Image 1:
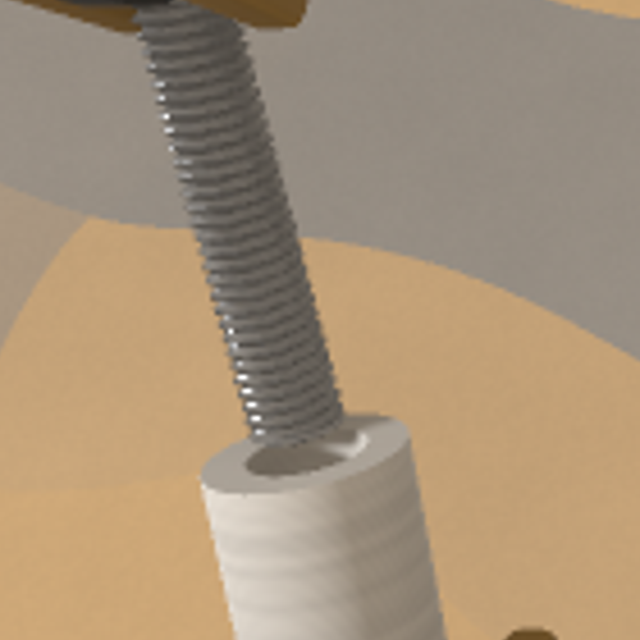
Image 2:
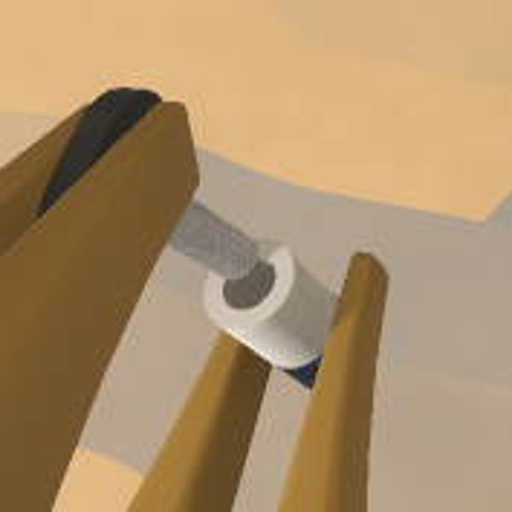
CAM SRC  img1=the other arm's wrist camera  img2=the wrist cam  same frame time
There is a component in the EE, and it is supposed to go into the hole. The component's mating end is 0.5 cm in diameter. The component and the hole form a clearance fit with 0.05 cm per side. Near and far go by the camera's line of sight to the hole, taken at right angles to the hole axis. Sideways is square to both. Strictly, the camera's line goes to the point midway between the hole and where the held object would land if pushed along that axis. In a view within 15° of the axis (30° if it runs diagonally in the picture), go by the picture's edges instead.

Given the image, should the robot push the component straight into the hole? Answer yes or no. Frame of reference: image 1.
No. Tilt the component's back end 3 degrees right, pivoting on its tip. Shift the component 3.3 mm toward the camera. Then guide it straight in.
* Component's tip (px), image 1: (299, 428)
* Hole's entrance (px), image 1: (307, 452)
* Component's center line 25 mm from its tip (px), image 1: (189, 25)
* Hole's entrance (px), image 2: (249, 282)
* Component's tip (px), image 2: (239, 259)
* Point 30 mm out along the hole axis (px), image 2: (145, 196)
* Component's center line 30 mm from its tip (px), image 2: (121, 183)
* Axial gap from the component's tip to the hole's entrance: 0.3 mm
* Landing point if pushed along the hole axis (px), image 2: (240, 259)
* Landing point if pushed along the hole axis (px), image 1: (300, 432)
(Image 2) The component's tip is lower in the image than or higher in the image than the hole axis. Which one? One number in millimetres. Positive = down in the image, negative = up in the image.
-2.6
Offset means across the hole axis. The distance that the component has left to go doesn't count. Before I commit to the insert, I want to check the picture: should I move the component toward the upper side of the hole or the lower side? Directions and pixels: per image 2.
Move it toward the lower side in the picture.
